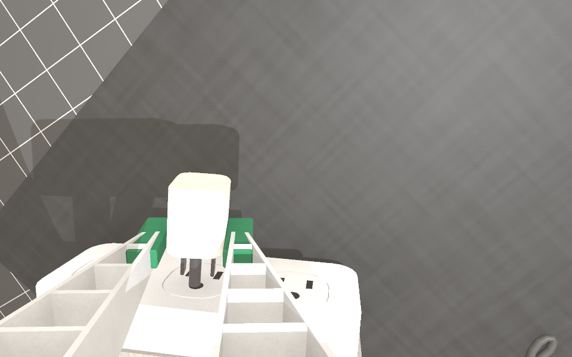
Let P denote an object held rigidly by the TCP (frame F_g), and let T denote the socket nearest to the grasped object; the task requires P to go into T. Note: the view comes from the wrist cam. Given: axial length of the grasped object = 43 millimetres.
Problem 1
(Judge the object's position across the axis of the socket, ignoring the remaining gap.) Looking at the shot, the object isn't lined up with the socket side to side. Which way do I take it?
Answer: Right
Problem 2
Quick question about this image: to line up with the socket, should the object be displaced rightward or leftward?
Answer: It should be displaced rightward.
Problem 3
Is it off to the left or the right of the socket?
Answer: left
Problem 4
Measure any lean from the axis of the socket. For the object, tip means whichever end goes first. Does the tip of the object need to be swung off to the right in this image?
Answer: Yes.
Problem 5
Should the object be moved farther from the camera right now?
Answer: Yes
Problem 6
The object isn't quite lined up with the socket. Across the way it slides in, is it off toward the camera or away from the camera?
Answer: toward
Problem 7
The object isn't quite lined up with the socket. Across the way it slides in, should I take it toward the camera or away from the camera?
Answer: away
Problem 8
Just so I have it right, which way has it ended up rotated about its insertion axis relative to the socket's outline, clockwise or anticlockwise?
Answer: Anticlockwise
